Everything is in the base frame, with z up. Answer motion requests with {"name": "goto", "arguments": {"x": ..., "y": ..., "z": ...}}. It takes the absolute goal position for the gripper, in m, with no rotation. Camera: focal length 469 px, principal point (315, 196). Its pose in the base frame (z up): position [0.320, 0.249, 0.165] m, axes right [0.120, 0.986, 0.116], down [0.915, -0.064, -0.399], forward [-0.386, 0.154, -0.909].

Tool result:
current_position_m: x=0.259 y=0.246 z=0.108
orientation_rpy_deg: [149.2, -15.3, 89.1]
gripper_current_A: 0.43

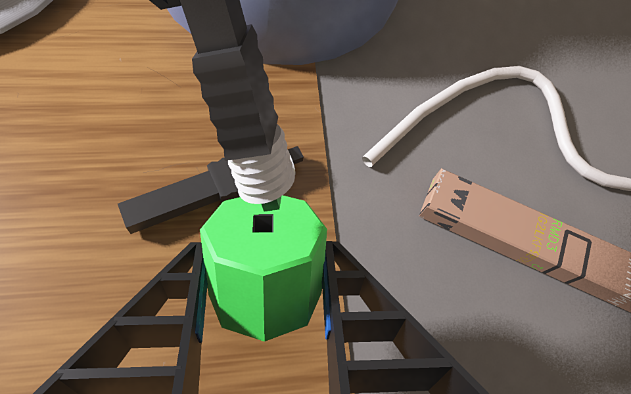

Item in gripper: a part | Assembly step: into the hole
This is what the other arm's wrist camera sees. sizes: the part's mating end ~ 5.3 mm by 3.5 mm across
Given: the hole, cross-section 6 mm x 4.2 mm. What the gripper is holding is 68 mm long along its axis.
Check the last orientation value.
[149.2, -15.3, 89.1]
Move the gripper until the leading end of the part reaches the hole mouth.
{"name": "goto", "arguments": {"x": 0.260, "y": 0.244, "z": 0.098}}
